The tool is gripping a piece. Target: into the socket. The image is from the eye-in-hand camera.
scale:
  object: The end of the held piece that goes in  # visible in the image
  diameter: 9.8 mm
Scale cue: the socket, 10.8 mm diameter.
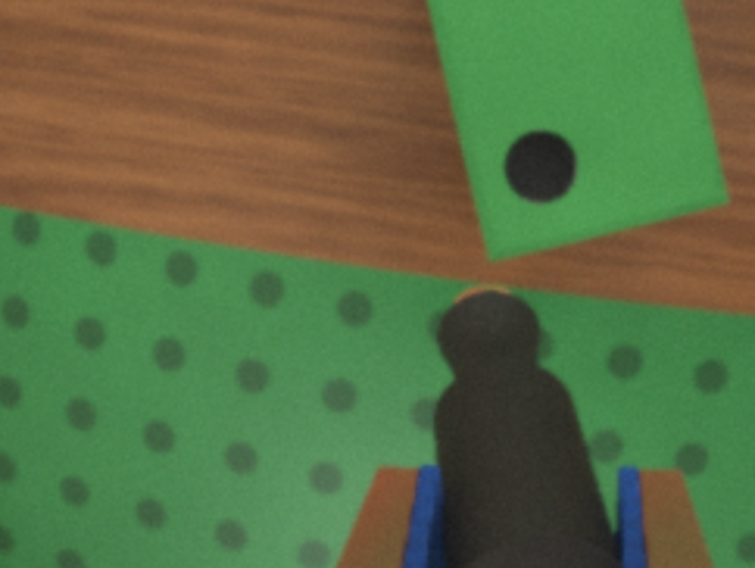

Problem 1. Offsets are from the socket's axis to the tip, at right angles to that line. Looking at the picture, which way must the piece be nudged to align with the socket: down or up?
Up
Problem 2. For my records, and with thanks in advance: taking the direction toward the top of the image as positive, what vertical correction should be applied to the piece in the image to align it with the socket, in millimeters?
+19.2 mm
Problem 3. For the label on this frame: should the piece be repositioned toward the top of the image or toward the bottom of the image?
Top
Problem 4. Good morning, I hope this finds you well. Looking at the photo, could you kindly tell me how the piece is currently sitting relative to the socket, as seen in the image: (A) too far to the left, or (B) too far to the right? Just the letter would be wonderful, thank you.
A
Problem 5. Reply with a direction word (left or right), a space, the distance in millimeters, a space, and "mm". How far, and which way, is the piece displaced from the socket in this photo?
left 8.1 mm
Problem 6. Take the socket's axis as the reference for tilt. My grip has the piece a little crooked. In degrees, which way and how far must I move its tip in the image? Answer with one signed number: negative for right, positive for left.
-5°
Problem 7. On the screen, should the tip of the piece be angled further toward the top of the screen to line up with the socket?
No
